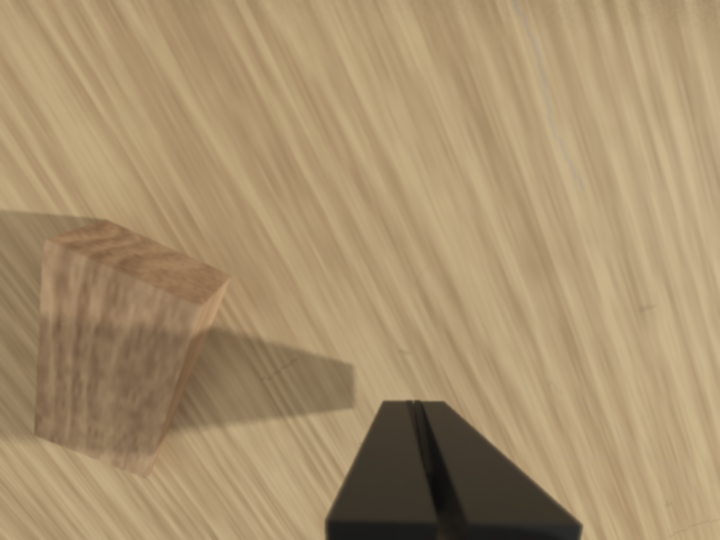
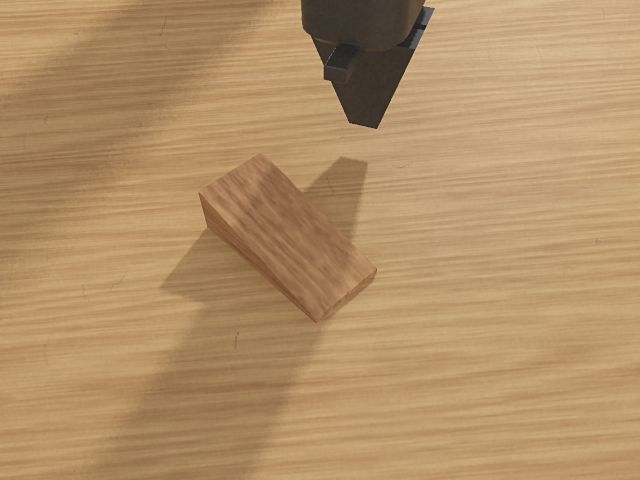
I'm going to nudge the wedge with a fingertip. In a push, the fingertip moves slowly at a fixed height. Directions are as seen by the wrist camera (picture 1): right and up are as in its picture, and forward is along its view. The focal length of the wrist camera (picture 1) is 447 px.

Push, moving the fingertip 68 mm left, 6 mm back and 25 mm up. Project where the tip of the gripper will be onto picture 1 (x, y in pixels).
(112, 319)

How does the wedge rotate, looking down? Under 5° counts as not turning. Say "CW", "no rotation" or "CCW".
CCW

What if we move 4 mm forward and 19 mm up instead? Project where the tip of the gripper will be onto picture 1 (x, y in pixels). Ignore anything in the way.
(410, 341)

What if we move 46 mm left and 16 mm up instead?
(219, 355)

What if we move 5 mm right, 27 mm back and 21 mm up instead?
(459, 355)
